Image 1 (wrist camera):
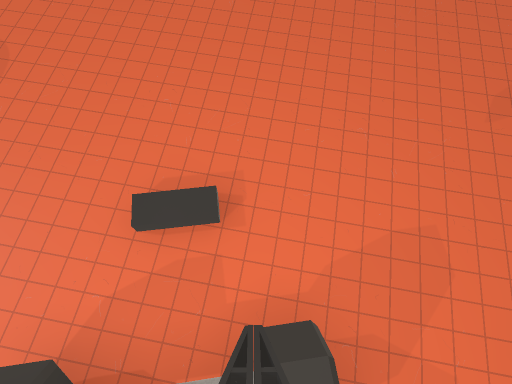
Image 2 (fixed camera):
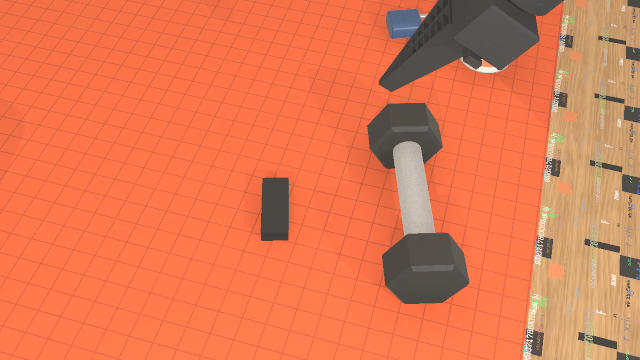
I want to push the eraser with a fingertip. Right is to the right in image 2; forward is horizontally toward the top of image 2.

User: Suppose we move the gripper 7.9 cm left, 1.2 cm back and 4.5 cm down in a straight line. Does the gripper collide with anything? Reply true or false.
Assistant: false
